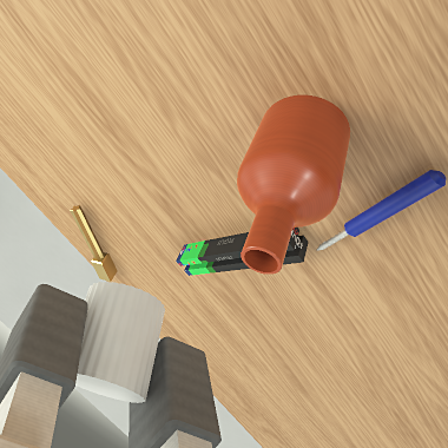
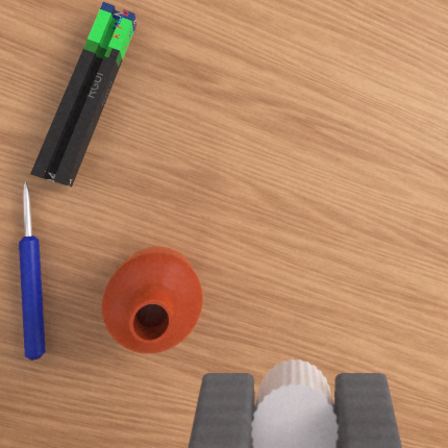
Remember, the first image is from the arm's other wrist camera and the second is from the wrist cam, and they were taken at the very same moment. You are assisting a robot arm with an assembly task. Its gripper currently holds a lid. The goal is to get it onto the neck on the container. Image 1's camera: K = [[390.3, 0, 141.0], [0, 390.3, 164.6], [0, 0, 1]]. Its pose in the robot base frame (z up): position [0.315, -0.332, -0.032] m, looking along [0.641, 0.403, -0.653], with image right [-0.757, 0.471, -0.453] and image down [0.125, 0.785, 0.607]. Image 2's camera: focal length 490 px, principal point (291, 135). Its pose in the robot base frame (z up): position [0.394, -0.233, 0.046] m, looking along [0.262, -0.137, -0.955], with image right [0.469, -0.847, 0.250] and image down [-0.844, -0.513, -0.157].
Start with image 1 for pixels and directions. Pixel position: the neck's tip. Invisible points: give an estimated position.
(260, 261)
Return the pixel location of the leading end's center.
(126, 300)
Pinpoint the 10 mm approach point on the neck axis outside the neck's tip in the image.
(251, 288)
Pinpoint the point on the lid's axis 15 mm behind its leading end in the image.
(104, 377)
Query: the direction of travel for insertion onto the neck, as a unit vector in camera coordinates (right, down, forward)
[0.45, -0.61, 0.65]
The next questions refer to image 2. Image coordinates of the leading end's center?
(294, 398)
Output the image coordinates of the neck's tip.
(151, 322)
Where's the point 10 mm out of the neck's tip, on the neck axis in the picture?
(150, 329)
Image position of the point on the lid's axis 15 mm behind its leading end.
(294, 426)
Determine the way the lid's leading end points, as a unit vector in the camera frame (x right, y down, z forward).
[0.00, 0.17, 0.99]
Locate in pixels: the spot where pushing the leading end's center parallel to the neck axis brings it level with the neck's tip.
(260, 350)
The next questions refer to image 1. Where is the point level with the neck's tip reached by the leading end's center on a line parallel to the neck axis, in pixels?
(196, 179)
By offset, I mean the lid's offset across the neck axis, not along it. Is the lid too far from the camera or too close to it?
Too close to the camera, by 22 mm.
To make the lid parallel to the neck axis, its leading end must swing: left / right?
Right
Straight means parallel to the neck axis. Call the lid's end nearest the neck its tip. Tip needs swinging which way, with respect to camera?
Away from the camera.
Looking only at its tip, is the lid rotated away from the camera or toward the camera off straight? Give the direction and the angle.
Toward the camera, 6°
